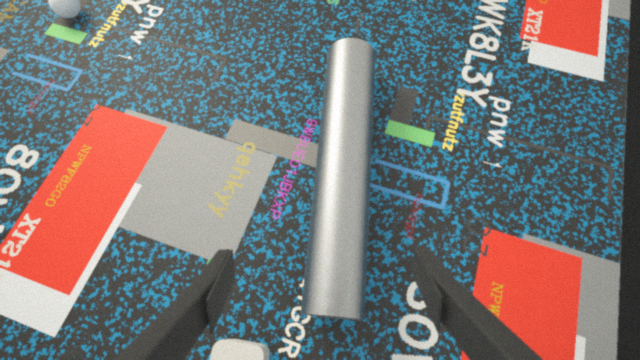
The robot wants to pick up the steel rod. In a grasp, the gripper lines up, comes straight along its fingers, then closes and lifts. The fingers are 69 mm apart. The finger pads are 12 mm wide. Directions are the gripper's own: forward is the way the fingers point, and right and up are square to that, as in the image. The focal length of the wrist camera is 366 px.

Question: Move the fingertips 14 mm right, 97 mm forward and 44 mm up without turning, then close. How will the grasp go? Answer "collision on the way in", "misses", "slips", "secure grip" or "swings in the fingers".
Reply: misses
